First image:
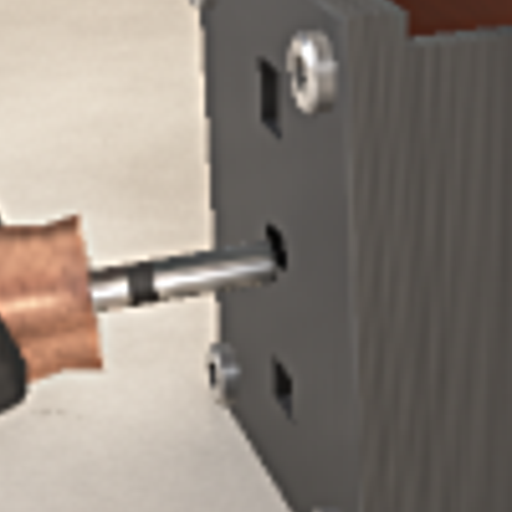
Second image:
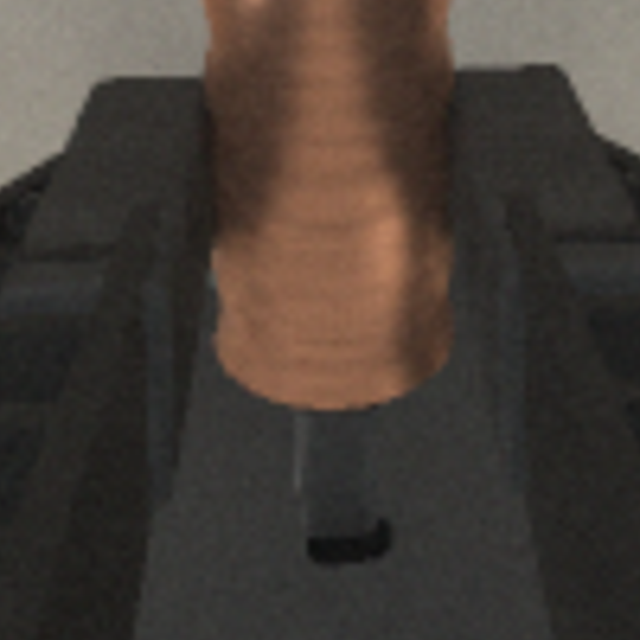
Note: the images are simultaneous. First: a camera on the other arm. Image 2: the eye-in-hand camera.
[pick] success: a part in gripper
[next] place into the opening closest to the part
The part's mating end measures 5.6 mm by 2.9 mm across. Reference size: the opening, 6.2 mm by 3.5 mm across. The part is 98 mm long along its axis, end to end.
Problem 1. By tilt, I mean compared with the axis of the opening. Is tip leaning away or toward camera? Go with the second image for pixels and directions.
toward
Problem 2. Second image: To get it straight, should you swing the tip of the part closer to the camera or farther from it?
farther
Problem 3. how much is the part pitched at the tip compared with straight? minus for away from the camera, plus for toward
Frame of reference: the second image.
+4°
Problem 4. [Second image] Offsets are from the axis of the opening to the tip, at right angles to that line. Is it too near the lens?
No
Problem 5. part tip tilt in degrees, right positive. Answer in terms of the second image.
-10
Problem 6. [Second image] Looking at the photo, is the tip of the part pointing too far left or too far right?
It's pointing too far left.
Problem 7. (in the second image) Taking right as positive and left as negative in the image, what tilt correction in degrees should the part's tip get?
10°
